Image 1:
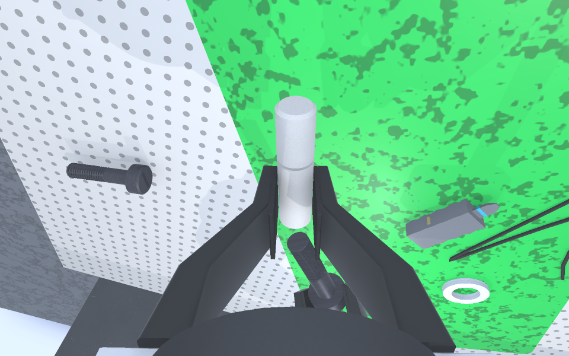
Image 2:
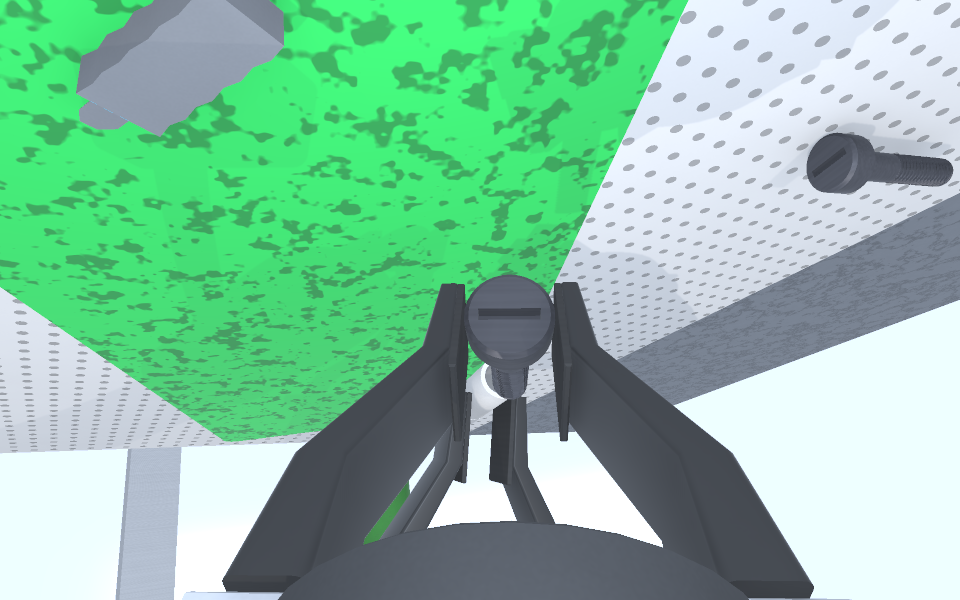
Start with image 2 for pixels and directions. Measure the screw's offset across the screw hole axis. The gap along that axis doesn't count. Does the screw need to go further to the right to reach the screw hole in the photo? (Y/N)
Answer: Y
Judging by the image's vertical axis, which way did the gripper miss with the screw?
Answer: Down
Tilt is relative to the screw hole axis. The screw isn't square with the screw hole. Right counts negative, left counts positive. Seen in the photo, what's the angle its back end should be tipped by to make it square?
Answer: -20°
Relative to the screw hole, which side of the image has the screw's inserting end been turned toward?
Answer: Right
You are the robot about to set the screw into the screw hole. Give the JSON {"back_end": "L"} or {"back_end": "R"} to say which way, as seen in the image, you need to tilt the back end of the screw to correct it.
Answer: {"back_end": "R"}
